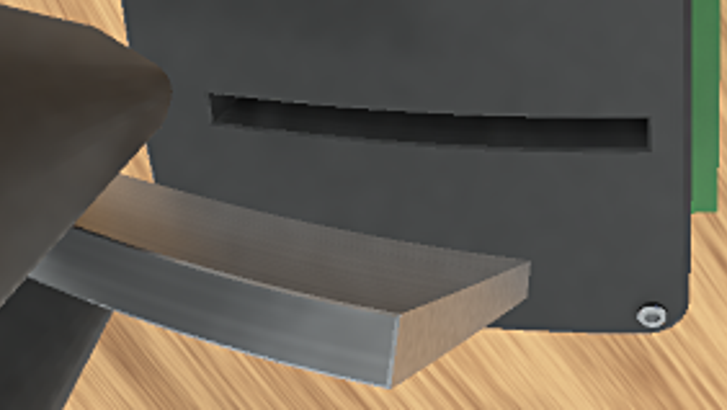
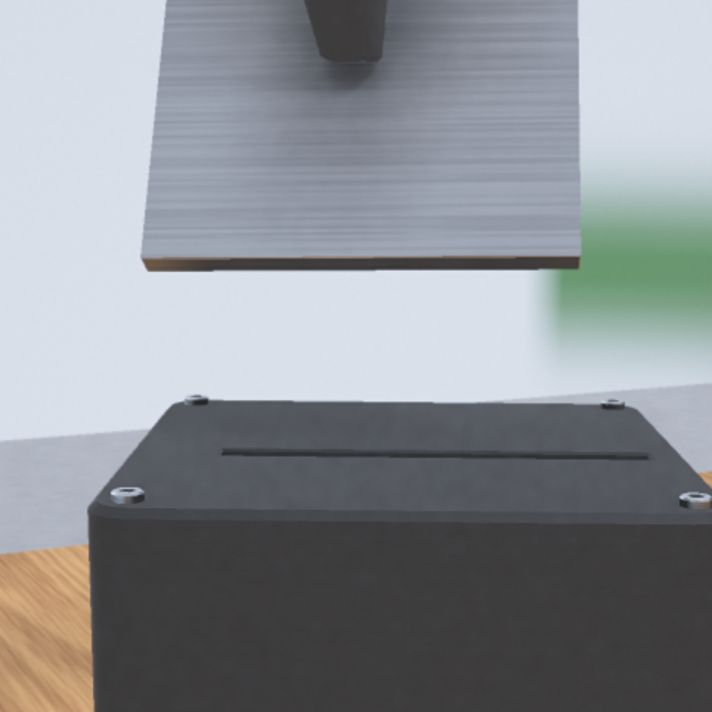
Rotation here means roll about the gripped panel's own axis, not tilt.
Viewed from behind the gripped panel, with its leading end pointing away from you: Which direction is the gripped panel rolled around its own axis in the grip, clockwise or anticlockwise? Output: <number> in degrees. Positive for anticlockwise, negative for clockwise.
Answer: 23.2
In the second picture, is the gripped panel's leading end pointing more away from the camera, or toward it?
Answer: toward
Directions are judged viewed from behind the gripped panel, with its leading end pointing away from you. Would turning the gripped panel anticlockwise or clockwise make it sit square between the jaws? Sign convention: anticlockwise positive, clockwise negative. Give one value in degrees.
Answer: -23.2
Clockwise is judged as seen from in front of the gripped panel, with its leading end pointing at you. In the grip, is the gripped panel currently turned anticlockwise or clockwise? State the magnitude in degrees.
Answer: 23.2 degrees clockwise
